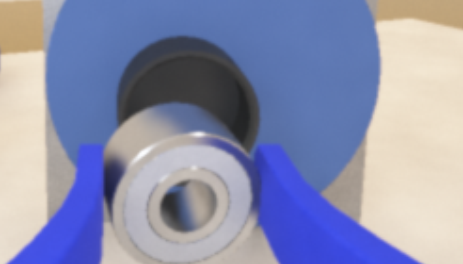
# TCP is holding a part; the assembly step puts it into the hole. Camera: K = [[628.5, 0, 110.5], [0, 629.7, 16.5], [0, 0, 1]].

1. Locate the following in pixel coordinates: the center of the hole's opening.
[188, 120]
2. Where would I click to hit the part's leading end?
[169, 168]
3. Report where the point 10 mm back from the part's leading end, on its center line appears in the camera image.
[182, 193]
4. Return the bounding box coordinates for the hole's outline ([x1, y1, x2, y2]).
[127, 60, 250, 177]
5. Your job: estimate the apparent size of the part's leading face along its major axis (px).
141 px
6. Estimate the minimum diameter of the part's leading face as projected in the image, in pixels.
123 px
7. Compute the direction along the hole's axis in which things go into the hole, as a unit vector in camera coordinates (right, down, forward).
[0.00, -0.18, 0.98]
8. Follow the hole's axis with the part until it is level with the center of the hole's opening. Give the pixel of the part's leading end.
[160, 129]
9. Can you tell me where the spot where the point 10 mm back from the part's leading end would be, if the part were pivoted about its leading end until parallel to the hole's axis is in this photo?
[174, 190]
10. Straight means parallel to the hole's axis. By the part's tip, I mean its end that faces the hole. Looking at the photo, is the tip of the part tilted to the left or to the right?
To the left.
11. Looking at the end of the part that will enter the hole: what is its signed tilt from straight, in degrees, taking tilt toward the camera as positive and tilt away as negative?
7°
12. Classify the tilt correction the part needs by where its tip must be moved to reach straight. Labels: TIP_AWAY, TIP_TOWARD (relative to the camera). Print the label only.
TIP_AWAY
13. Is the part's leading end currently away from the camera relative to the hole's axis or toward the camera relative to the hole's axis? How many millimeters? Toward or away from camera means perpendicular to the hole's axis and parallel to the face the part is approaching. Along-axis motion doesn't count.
Away, 0.5 mm
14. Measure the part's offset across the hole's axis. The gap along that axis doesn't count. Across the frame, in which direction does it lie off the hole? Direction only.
left
